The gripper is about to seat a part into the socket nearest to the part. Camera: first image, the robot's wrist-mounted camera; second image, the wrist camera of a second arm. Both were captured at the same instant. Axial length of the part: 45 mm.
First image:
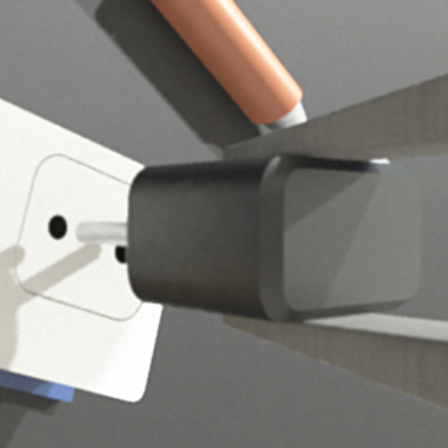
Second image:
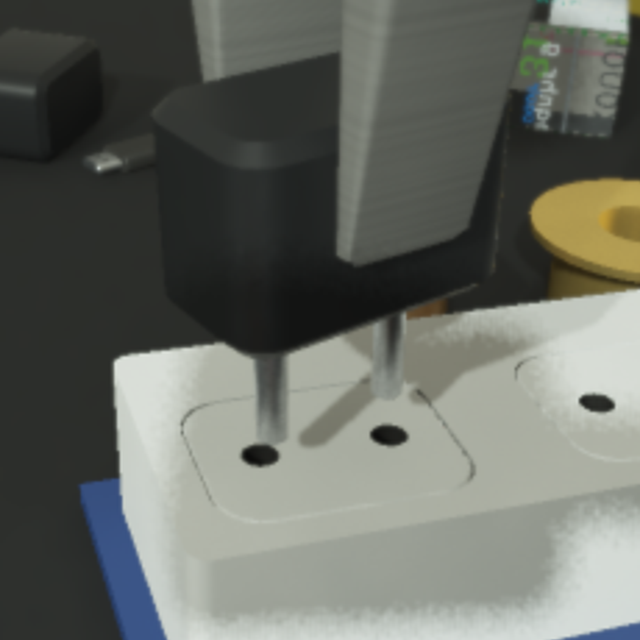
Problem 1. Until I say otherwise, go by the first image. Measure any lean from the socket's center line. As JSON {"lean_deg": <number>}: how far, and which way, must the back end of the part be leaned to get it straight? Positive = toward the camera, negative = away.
{"lean_deg": 2}

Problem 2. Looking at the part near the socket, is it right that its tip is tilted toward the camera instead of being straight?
Yes

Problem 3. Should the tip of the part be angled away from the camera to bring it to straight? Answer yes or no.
yes

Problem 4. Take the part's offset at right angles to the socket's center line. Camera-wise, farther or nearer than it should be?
Farther

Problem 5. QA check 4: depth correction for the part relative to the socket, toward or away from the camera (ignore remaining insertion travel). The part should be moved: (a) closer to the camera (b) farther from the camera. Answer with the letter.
a

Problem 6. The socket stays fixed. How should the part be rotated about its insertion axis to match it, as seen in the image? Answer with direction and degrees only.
clockwise 17 degrees

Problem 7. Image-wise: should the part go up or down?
Down

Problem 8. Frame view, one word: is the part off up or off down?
up
